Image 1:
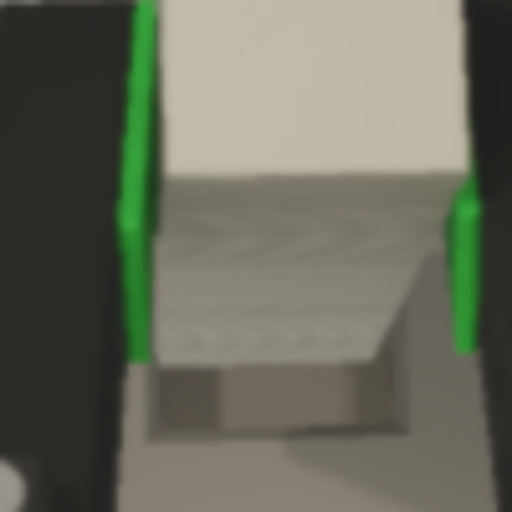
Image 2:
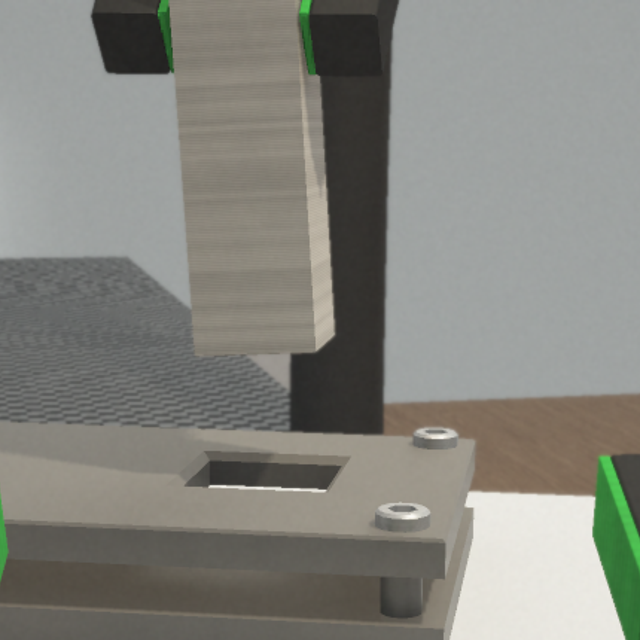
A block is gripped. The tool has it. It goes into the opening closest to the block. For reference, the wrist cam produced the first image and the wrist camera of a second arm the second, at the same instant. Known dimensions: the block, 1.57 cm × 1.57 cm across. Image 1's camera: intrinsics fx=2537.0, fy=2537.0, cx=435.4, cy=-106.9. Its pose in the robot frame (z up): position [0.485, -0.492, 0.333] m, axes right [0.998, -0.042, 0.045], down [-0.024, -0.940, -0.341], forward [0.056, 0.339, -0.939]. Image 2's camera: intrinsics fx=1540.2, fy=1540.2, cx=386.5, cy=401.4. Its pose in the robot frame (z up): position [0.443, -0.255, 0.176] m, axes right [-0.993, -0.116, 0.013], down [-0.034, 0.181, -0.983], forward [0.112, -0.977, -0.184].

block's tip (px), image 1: (262, 259)
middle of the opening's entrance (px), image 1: (275, 307)
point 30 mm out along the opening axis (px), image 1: (269, 226)
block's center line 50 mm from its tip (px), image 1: (303, 79)
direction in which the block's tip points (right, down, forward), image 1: [-0.11, 0.34, 0.94]
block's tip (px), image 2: (267, 346)
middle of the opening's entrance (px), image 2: (262, 470)
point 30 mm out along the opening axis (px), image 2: (262, 246)
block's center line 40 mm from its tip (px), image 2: (246, 34)
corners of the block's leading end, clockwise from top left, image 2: (194, 356), (221, 340), (334, 336), (316, 352)
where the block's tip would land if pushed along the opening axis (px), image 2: (267, 471)
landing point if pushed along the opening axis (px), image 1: (266, 302)
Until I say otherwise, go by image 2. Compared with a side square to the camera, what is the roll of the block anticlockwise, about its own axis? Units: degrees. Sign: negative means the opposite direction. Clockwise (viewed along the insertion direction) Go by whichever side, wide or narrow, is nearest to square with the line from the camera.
-12
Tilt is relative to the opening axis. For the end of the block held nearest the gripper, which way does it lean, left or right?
left
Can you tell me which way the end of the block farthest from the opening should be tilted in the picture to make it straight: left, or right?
Right
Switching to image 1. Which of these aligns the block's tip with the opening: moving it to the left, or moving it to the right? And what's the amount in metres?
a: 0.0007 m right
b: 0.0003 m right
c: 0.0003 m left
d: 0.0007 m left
a
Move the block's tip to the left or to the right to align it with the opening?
right
